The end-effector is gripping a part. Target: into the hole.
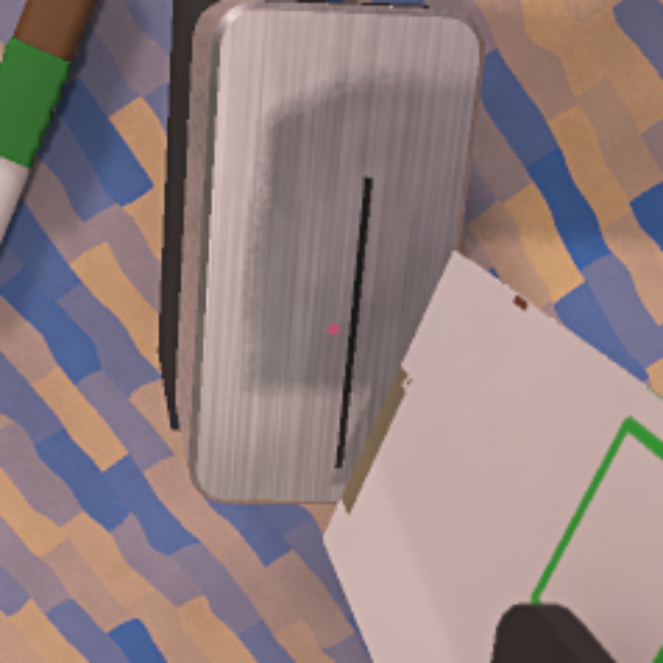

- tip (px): (387, 400)
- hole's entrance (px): (353, 329)
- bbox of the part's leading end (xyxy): [325, 257, 455, 532]
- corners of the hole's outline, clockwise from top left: (364, 183), (372, 183), (343, 463), (336, 463)
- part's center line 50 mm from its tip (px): (498, 556)
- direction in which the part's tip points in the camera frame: [-0.06, -0.30, 0.95]
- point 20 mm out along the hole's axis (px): (382, 367)
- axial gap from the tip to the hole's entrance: 0.0172 m
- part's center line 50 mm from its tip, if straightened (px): (498, 556)
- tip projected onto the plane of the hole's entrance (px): (362, 365)
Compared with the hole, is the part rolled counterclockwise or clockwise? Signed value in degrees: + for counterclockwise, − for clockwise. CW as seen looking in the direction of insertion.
-18
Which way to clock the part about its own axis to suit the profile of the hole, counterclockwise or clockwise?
counterclockwise
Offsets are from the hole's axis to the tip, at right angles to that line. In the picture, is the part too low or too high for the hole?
It's too low in the picture.
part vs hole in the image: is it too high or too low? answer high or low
low
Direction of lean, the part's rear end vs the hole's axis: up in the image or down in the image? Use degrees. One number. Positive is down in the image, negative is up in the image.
0
